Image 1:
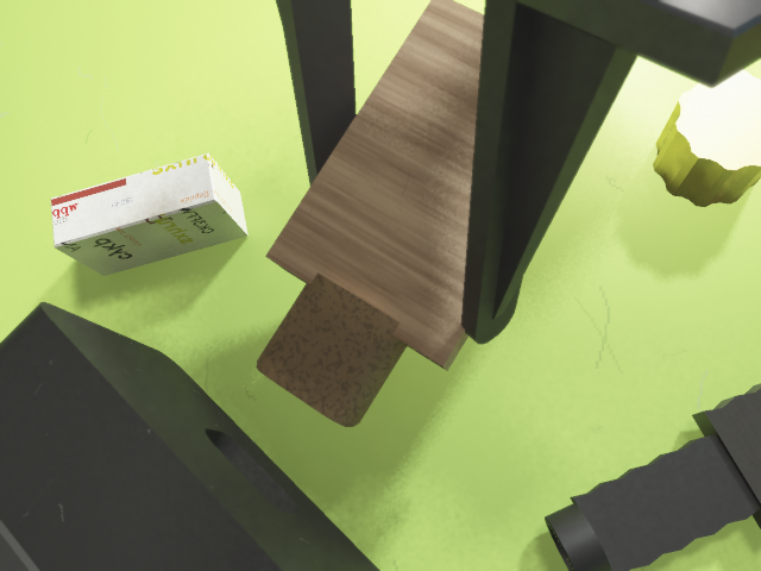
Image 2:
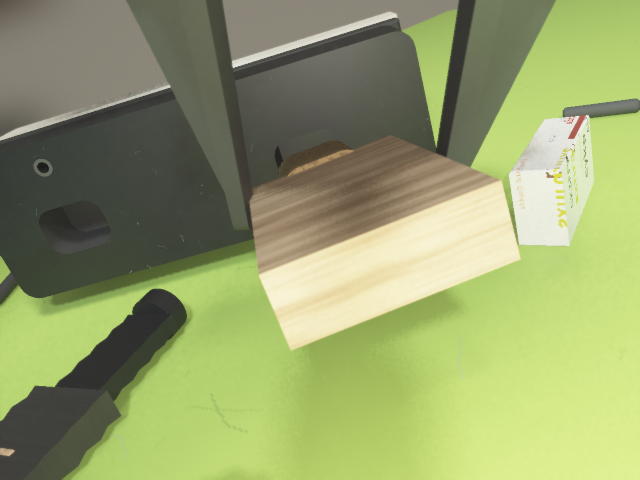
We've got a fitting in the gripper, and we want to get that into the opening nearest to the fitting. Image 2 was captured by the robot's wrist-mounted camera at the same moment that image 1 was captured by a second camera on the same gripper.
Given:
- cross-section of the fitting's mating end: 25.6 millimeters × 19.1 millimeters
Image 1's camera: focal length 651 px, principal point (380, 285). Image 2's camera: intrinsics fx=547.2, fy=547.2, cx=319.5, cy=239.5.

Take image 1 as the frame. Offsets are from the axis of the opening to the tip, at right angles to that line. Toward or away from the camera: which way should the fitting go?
Toward the camera
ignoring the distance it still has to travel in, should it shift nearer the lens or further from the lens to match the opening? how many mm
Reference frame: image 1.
nearer the lens, 1 mm
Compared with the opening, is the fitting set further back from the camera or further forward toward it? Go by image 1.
Further back
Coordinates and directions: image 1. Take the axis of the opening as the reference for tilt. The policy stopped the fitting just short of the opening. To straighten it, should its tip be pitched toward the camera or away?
Its tip should be pitched toward the camera.
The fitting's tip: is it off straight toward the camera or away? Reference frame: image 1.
Away, by 3°.
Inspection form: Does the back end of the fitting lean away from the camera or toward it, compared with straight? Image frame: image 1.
The back end leans 3° toward the camera.
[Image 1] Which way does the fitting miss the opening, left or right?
left
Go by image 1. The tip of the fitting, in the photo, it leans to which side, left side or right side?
right
